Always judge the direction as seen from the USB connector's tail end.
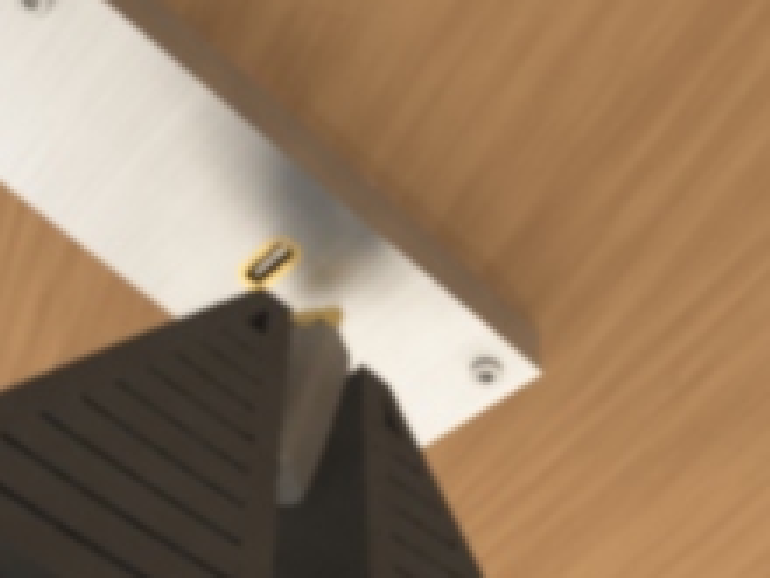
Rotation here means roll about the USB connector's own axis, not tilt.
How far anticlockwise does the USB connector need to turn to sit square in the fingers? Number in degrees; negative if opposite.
28
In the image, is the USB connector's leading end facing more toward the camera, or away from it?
away
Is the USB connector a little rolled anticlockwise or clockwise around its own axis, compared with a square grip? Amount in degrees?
28° clockwise
